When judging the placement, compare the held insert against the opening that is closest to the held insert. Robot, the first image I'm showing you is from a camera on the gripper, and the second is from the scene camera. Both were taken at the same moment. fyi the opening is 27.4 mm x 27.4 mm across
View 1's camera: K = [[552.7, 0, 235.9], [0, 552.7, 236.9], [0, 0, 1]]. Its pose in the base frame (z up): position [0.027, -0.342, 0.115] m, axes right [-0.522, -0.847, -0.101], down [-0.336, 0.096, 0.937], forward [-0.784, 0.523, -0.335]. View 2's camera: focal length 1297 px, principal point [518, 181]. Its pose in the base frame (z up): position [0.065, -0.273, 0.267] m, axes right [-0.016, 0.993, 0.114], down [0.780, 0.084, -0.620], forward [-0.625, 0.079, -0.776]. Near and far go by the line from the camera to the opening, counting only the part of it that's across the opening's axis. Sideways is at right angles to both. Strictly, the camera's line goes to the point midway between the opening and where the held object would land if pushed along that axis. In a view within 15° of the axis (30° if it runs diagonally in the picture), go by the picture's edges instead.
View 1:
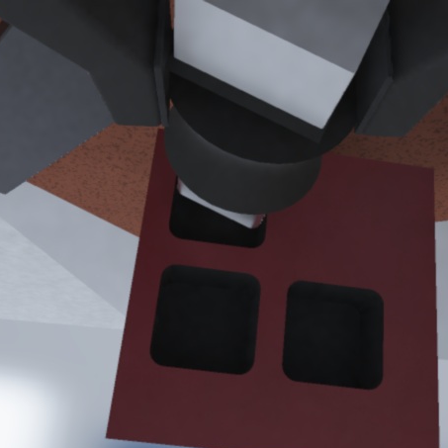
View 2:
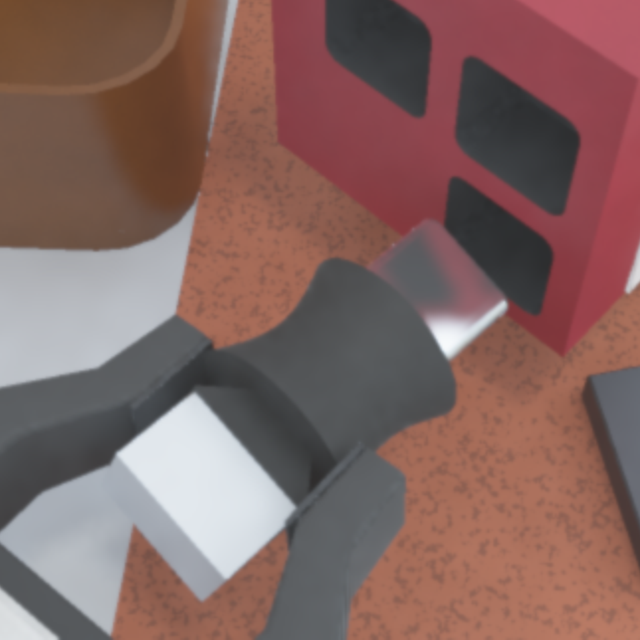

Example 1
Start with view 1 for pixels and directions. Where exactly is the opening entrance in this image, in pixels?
[221, 198]

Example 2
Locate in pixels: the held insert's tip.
[234, 175]

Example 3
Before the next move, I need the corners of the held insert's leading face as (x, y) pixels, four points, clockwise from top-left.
[215, 122], [289, 159], [254, 229], [177, 191]

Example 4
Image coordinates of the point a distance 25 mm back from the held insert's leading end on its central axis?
[246, 133]

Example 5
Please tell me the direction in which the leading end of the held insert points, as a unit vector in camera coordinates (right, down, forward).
[-0.12, 0.27, 0.96]

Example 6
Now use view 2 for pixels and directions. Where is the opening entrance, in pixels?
[495, 247]

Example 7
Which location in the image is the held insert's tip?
[451, 280]

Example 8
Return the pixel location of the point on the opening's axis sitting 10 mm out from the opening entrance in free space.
[463, 276]

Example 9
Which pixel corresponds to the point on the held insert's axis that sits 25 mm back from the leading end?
[365, 354]

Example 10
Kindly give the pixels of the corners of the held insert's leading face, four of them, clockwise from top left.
[432, 215], [511, 301], [468, 340], [396, 260]

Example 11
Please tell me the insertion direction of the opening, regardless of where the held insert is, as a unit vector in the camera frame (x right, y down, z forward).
[0.63, -0.56, 0.54]

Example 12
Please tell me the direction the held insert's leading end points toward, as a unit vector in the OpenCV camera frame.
[0.63, -0.52, 0.58]

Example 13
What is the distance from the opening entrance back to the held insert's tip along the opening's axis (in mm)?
10.8

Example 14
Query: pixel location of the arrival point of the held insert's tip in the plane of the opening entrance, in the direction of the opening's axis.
[485, 248]

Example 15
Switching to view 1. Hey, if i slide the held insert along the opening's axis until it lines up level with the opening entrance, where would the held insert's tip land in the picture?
[230, 191]

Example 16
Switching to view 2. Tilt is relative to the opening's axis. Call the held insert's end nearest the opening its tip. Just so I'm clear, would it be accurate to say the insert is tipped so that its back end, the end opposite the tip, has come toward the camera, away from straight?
Yes

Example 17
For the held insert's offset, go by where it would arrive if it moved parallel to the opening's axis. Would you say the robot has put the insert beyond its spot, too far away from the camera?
Yes

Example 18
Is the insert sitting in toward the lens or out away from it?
out

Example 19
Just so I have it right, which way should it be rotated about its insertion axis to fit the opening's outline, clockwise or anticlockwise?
Anticlockwise

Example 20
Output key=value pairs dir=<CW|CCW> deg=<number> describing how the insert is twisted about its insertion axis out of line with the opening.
dir=CW deg=19

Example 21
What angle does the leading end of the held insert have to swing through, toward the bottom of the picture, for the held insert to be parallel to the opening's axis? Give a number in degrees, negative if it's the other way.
-2

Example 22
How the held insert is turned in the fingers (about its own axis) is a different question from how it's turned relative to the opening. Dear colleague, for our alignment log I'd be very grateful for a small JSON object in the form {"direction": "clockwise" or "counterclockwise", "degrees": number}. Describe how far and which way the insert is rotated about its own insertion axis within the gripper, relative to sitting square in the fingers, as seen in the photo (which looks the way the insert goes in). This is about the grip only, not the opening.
{"direction": "clockwise", "degrees": 24}

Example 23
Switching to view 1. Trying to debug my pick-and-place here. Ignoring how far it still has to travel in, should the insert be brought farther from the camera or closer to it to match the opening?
Closer
